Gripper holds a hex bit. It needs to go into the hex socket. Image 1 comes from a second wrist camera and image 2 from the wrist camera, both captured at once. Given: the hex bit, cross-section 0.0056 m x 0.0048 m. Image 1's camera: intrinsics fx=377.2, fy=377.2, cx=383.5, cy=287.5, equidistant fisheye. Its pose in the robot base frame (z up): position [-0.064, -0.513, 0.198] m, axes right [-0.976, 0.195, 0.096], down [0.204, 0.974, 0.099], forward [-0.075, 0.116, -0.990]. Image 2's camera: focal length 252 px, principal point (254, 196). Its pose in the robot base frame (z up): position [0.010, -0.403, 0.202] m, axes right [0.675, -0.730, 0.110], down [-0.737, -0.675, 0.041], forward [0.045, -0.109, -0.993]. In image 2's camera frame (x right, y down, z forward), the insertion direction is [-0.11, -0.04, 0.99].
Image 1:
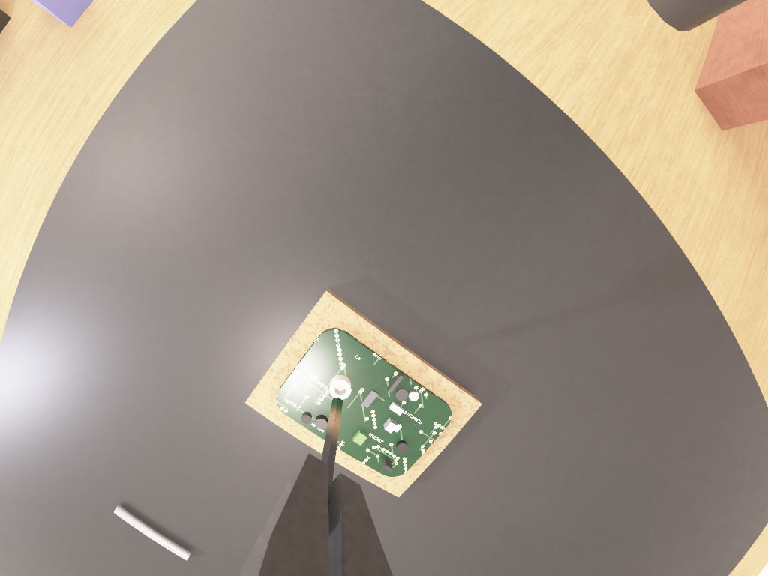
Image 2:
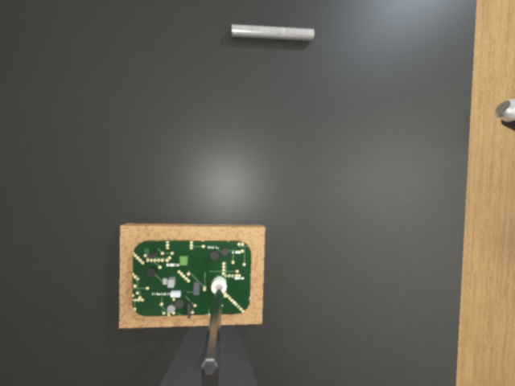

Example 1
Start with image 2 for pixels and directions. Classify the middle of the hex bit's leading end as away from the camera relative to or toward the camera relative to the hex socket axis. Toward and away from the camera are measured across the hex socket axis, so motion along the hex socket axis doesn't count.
Toward
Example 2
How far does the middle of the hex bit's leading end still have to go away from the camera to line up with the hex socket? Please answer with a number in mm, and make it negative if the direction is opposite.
1.5
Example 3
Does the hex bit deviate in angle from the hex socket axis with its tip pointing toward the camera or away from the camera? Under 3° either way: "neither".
Away
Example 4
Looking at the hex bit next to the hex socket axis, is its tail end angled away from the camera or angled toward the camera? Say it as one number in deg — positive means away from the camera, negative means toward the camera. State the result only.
-7
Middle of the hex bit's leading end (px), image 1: (337, 401)
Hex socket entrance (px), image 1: (340, 390)
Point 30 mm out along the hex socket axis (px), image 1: (339, 415)
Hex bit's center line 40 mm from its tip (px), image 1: (329, 452)
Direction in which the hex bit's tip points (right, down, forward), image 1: [-0.04, -0.20, 0.98]
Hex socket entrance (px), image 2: (218, 287)
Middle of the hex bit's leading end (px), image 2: (218, 293)
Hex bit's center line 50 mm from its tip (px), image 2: (214, 326)
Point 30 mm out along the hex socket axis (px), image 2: (217, 308)
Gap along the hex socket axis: 12.5 mm
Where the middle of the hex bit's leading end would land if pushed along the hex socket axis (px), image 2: (219, 285)
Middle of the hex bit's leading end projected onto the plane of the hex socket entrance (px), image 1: (338, 391)
